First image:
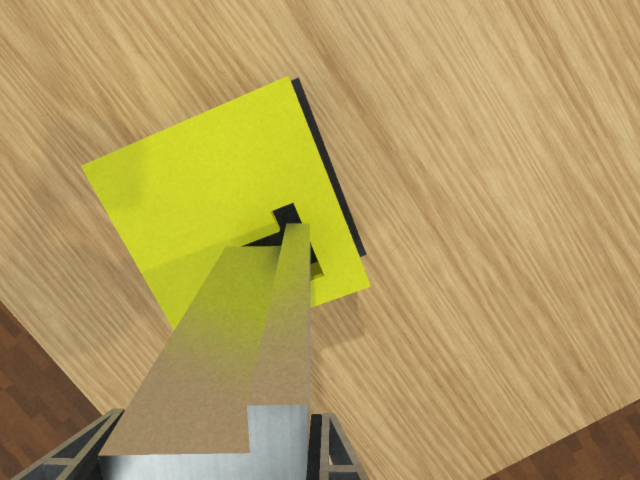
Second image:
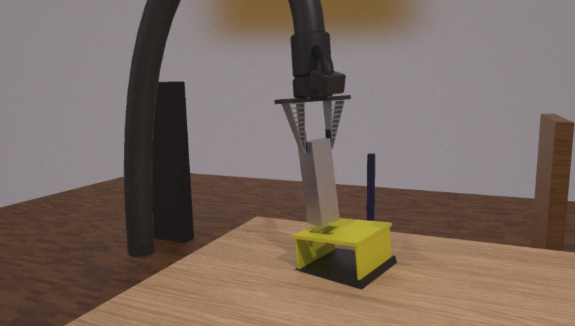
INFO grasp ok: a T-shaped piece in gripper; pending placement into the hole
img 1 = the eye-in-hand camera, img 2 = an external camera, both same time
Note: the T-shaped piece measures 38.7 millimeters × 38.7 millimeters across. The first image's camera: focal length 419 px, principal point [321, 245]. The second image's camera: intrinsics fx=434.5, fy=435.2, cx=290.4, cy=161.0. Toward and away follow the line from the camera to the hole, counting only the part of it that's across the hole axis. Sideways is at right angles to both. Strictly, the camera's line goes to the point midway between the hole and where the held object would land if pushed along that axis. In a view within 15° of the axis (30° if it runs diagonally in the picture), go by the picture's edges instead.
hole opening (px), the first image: [271, 254]
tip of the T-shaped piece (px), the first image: [268, 263]
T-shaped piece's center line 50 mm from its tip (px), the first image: [254, 314]
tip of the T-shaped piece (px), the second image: [325, 222]
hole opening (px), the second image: [326, 229]
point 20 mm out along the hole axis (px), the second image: [325, 216]
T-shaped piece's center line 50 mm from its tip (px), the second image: [321, 188]
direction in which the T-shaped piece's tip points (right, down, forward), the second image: [0.13, 0.98, 0.12]
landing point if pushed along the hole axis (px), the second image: [326, 229]
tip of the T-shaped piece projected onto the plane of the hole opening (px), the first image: [272, 255]

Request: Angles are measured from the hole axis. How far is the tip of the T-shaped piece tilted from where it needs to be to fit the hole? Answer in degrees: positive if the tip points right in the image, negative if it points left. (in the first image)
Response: -2.2°

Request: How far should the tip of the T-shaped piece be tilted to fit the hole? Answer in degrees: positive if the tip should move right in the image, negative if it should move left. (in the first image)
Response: +2.2°

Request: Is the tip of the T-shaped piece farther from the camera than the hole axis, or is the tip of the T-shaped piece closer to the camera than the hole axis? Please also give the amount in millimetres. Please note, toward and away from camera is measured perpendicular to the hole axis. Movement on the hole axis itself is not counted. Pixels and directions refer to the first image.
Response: farther, 0.5 mm

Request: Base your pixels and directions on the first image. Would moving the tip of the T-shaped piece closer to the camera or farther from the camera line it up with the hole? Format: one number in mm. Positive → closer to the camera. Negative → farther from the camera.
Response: 0.5

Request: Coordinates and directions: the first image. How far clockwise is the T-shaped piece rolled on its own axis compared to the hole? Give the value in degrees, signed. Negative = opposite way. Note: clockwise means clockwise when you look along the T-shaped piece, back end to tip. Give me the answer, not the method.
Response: 21.8

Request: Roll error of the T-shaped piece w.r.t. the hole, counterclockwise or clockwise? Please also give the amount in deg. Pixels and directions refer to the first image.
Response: clockwise, 21.8 degrees
